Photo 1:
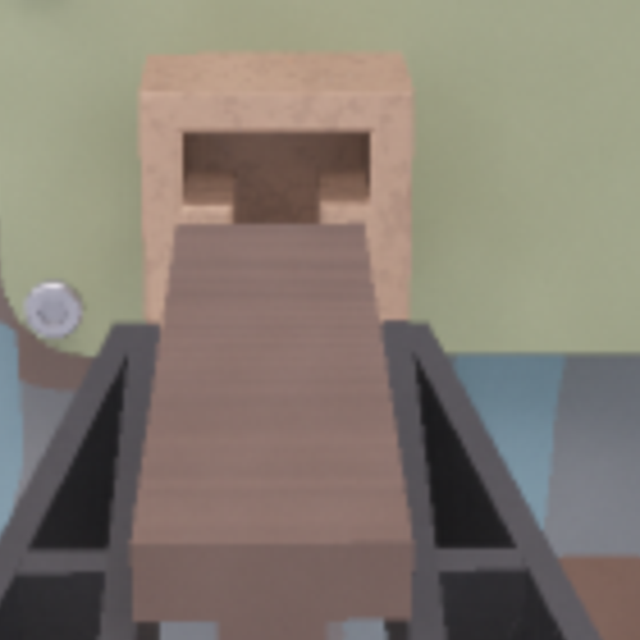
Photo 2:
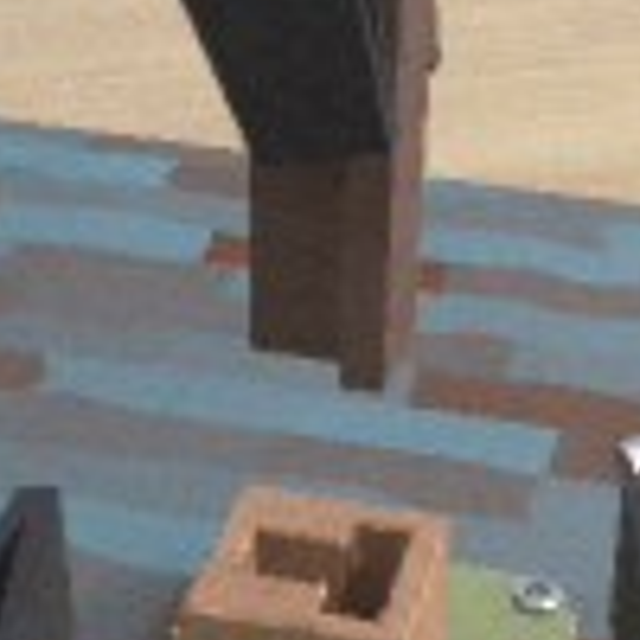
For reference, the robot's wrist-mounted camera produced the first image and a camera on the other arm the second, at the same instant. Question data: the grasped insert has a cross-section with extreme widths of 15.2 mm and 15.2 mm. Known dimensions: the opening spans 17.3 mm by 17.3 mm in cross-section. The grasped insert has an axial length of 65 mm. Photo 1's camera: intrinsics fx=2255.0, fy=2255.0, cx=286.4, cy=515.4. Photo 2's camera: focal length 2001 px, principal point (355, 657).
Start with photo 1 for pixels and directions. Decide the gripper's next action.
It's lined up and straight, so slide it straight in.
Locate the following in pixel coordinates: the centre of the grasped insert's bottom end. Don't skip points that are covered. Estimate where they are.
(270, 313)
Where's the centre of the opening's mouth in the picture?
(277, 226)
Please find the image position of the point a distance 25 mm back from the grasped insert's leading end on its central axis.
(271, 419)
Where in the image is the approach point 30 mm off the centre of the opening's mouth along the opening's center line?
(280, 325)
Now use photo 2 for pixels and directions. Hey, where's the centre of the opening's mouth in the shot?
(320, 560)
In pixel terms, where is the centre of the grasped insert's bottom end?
(327, 346)
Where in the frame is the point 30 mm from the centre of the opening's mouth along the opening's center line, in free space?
(326, 323)
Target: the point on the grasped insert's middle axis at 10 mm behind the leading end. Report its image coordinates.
(330, 259)
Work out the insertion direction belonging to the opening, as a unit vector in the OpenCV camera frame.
[-0.03, 0.77, 0.63]
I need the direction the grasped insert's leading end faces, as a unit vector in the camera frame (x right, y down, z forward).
[-0.03, 0.78, 0.63]
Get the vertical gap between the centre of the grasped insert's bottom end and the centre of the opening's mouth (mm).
27
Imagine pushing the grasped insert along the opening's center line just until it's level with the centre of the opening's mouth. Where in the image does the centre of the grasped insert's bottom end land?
(322, 556)
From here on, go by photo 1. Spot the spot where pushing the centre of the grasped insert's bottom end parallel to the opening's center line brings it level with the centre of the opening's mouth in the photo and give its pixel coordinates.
(269, 226)
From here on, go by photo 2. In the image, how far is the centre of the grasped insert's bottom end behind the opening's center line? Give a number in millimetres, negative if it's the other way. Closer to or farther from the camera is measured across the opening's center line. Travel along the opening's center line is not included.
1
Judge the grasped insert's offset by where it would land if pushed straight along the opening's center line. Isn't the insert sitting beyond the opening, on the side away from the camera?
Yes
